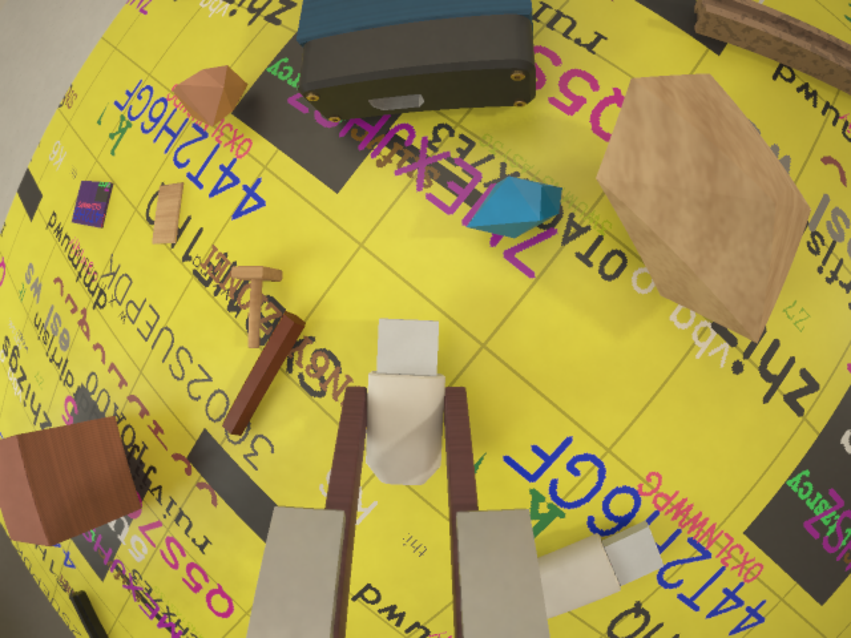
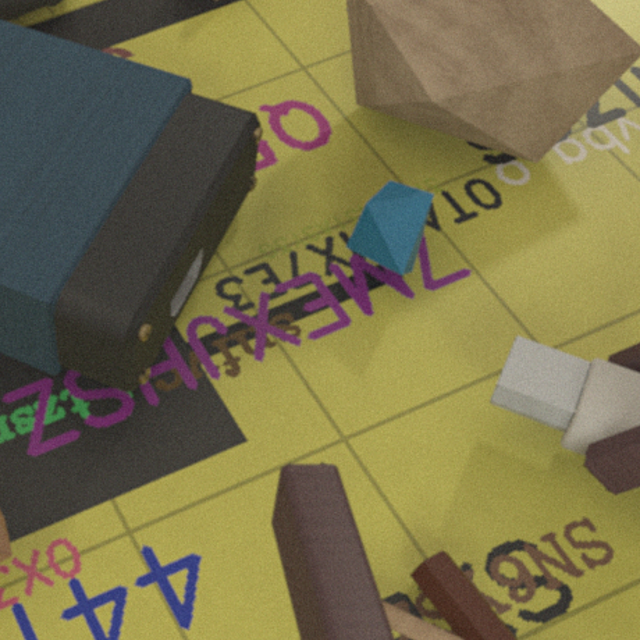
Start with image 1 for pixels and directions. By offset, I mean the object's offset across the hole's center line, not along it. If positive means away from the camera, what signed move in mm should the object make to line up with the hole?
+3.7 mm
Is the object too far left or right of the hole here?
right
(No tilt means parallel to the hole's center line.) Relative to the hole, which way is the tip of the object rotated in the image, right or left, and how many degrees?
Right, 2 degrees
